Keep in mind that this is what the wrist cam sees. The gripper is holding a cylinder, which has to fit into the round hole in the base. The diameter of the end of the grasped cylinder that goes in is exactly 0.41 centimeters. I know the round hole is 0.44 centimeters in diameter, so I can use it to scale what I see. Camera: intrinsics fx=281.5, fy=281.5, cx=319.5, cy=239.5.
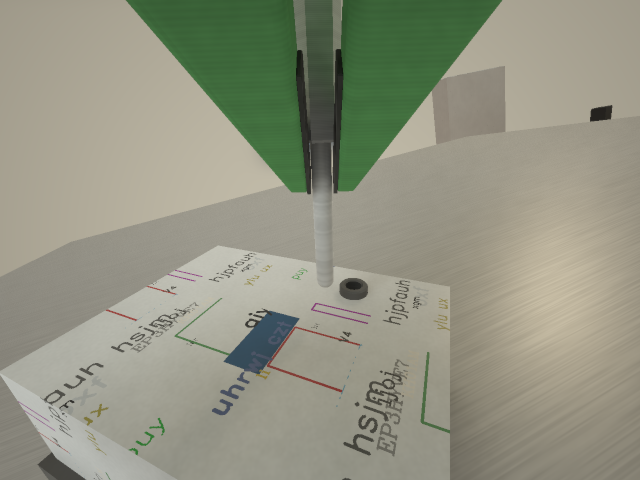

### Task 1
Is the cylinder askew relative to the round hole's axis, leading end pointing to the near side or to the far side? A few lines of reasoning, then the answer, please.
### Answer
Leading end at (325, 286)
50 mm back along its center line: (316, 39)
If it were straight, that would be at (320, 41)
The difference has a component of 2.1 px to the near side
At about 1.48 px/mm, that's 2.1 / 1.48 = 1.4 mm
Its back end leans asin(1.4 / 50) = 2° that way, so its leading end points to the far side
Answer: Far side

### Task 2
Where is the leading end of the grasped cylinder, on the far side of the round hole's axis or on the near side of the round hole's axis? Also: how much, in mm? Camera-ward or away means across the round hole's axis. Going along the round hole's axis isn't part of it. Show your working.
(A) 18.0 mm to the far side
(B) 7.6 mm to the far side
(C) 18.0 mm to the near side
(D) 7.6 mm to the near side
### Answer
Leading end at (325, 286), round hole at (353, 284)
Gap along the axis ≈ 4.3 mm
Pushed straight in, it lands at (325, 300)
Its miss has a component of 16.5 px to the near side
Scale that way ≈ 2.18 px/mm
Offset = 16.5 / 2.18 = 7.6 mm
Answer: D

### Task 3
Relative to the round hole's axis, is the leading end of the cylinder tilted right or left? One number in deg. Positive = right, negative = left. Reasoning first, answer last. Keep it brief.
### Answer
Leading end at (325, 286)
50 mm back along its center line: (316, 39)
If it were straight, that would be at (320, 41)
The difference has a component of 2.6 px left
At about 5.83 px/mm, that's 2.6 / 5.83 = 0.4 mm
Its back end leans asin(0.4 / 50) = 0° that way
Answer: 0

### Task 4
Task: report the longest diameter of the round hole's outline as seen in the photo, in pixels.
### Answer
16 px

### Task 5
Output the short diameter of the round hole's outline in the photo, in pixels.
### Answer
9 px

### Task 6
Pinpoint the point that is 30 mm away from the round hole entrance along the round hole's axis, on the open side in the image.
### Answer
(356, 173)

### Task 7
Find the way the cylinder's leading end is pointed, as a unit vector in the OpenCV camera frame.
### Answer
[0.04, 0.90, 0.43]

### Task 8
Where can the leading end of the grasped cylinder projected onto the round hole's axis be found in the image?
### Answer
(353, 270)

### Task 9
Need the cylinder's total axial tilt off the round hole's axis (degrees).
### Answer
2 degrees
